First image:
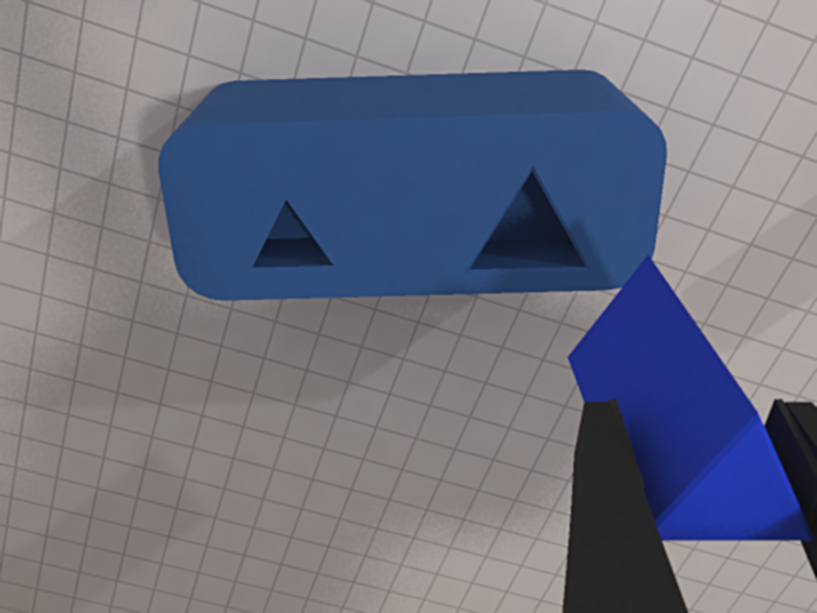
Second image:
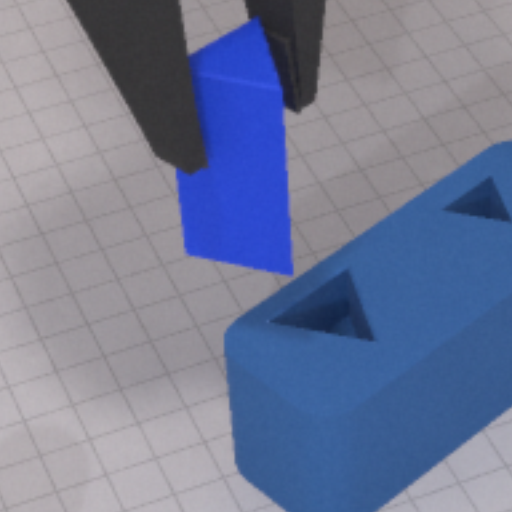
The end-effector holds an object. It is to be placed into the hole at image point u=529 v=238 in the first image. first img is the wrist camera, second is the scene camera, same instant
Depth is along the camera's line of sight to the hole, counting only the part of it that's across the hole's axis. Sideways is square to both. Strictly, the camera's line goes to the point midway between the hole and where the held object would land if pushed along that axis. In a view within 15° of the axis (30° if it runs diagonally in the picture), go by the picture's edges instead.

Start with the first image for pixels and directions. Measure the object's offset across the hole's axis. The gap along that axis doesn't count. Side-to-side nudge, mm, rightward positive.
-13.4 mm

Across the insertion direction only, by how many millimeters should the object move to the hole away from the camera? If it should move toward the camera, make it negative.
-15.3 mm

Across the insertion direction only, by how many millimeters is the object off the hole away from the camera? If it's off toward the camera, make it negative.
+15.3 mm

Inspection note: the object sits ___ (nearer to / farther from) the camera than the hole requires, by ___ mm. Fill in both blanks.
Farther from, 15.3 mm

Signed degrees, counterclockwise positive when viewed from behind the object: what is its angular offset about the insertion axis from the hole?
-2

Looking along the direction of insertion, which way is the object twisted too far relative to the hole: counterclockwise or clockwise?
clockwise
